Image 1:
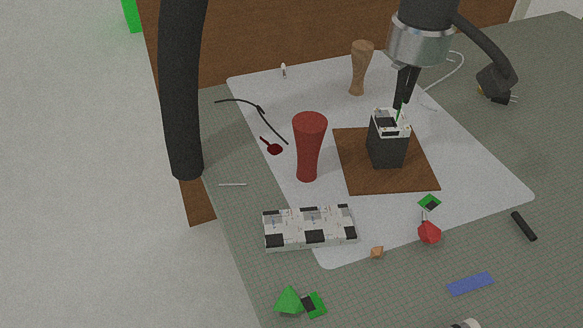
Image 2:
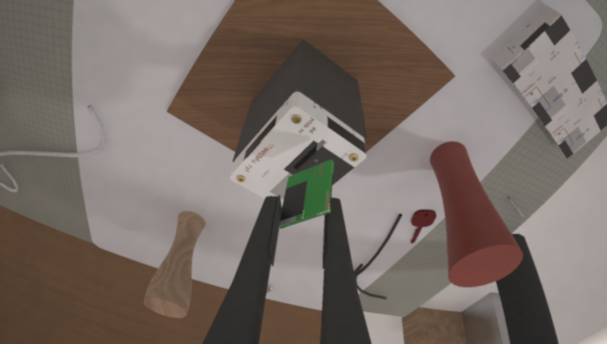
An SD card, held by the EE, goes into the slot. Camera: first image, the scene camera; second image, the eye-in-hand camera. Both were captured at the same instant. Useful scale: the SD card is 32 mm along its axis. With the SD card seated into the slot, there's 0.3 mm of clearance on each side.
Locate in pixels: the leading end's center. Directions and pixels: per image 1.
(396, 117)
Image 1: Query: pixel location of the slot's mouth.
(393, 123)
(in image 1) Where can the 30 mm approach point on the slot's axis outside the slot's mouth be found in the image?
(397, 107)
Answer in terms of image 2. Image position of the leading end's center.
(310, 169)
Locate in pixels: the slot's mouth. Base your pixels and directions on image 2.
(309, 155)
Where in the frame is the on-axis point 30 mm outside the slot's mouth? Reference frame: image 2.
(306, 199)
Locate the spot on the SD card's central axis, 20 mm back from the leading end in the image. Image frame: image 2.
(306, 199)
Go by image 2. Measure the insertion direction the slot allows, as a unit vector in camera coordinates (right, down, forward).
[0.05, -0.68, 0.73]
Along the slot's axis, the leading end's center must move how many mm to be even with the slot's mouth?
14 mm
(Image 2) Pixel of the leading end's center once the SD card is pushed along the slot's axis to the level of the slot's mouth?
(311, 150)
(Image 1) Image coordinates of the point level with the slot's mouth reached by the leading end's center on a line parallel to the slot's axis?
(394, 124)
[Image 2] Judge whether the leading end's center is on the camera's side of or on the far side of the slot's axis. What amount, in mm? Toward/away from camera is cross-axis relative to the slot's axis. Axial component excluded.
4 mm to the camera's side
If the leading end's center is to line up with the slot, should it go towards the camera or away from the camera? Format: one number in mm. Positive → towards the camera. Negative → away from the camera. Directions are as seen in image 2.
-4
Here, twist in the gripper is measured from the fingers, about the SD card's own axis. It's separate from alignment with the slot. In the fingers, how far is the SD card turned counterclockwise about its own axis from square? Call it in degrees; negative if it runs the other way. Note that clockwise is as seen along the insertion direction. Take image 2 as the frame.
+29.8
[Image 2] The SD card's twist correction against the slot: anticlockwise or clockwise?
The twist correction is anticlockwise.
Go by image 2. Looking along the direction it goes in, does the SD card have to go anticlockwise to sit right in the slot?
Yes
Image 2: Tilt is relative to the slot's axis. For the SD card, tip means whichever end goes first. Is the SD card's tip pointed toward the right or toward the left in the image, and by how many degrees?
Toward the right, 3.4°
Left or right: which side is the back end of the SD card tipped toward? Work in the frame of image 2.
Left
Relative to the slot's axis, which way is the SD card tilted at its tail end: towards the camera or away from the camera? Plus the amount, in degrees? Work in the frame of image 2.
2.5 degrees towards
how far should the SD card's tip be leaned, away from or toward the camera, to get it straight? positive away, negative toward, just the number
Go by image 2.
-2.5°
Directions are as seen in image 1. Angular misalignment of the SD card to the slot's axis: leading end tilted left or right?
left
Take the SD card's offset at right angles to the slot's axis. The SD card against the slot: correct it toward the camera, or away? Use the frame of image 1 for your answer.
away
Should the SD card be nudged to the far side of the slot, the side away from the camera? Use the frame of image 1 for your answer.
Yes
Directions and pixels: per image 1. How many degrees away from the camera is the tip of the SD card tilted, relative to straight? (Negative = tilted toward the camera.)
-1.7°
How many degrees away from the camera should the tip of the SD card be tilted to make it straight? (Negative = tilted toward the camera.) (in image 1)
1.7°
